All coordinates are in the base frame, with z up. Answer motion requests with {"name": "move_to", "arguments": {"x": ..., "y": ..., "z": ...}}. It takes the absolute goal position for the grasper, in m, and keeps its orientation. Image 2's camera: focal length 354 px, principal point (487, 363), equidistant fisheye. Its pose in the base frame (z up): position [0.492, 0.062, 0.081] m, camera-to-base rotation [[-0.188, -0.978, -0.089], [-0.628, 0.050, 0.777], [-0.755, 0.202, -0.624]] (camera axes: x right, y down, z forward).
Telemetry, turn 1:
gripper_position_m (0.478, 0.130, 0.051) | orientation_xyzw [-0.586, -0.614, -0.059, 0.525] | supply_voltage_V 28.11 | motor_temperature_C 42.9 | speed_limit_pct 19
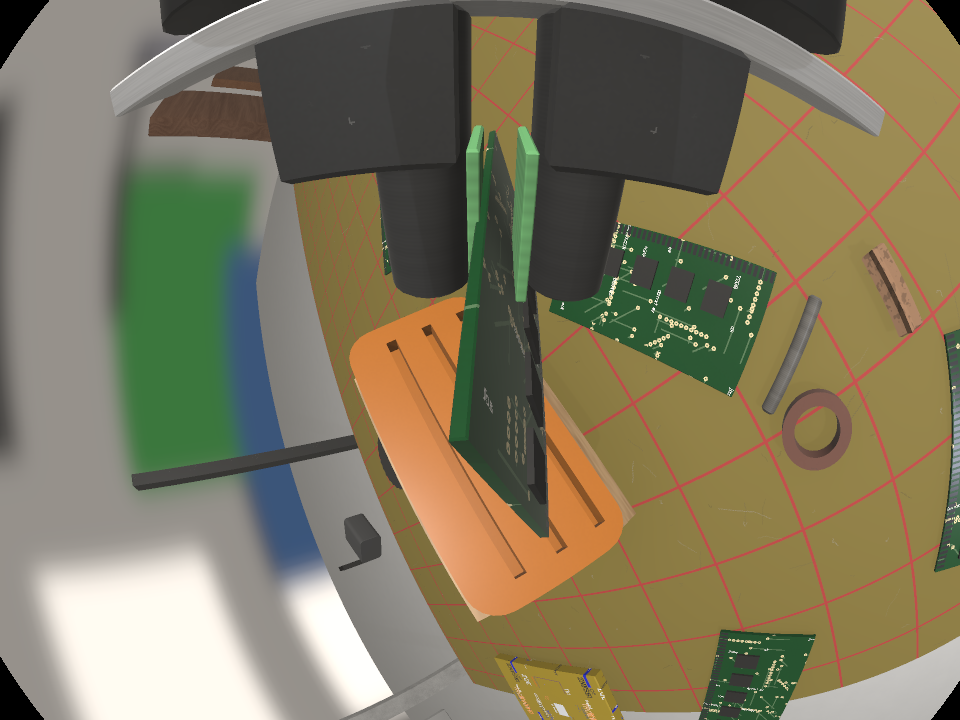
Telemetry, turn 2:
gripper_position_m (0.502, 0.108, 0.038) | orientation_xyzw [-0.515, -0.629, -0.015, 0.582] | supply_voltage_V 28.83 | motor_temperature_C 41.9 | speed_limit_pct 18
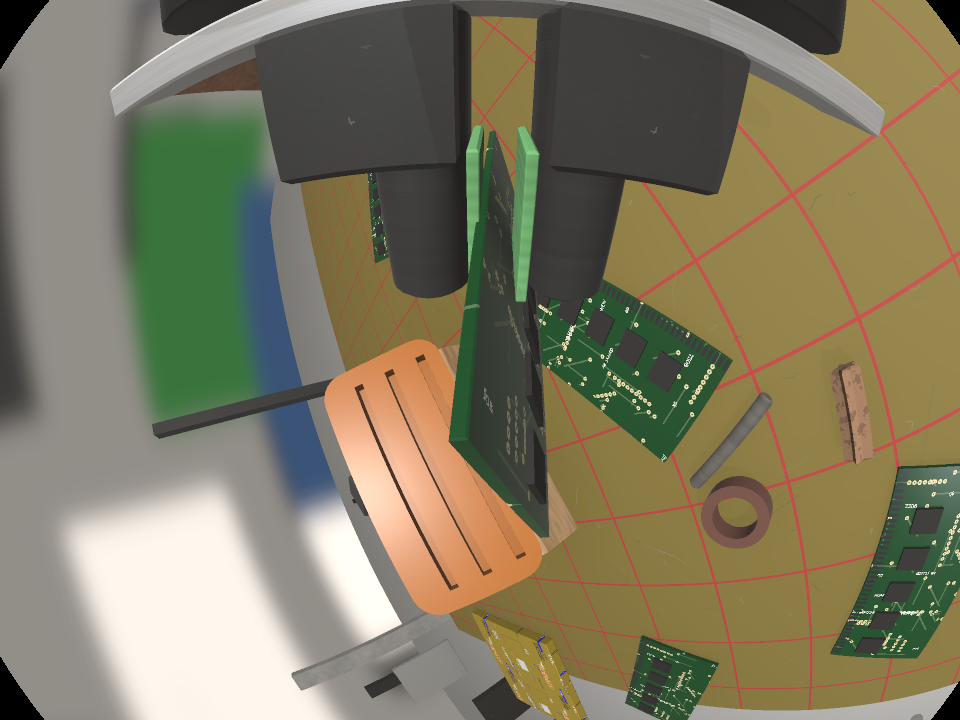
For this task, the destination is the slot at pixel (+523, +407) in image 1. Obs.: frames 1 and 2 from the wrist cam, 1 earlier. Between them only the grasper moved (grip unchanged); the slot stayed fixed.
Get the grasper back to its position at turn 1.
{"name": "move_to", "arguments": {"x": 0.478, "y": 0.130, "z": 0.051}}

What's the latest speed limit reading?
18%
